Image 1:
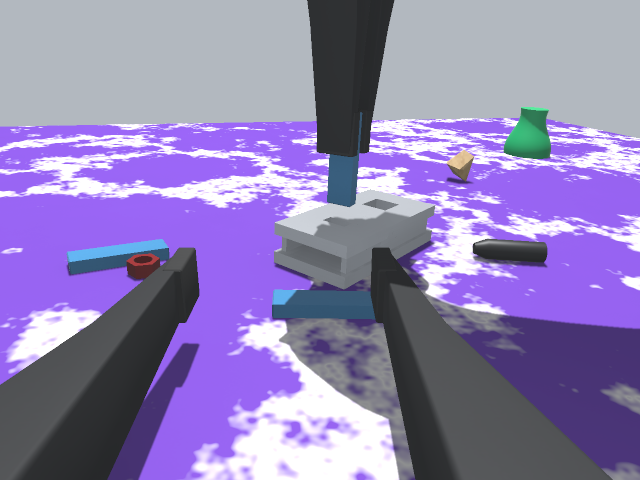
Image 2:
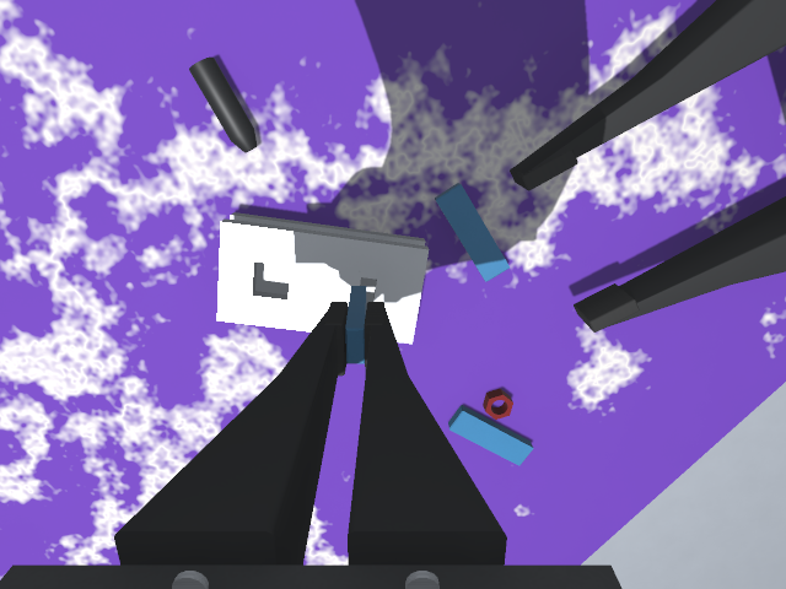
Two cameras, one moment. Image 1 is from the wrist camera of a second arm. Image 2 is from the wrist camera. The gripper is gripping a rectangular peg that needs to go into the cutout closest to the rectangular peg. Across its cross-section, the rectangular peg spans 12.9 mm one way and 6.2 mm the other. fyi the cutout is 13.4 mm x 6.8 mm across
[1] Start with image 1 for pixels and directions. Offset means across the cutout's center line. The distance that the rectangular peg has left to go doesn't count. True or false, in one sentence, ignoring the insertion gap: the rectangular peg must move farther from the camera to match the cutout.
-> False, it must not move farther from the camera.
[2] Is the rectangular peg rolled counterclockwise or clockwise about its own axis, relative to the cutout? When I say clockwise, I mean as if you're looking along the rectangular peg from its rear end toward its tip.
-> Counterclockwise
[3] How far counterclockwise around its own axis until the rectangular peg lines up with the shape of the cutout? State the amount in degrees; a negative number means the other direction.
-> -8
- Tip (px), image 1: (341, 203)
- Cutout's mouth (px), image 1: (337, 221)
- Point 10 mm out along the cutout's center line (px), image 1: (338, 202)
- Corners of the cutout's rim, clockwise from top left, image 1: (322, 220), (330, 217), (352, 223), (344, 226)
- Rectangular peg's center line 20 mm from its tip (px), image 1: (343, 164)
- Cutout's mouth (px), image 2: (366, 293)
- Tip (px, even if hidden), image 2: (359, 300)
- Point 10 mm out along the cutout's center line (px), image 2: (366, 301)
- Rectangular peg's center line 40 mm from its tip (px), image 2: (356, 340)
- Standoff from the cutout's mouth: 8.6 mm
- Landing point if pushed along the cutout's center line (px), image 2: (359, 293)
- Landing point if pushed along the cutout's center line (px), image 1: (340, 220)
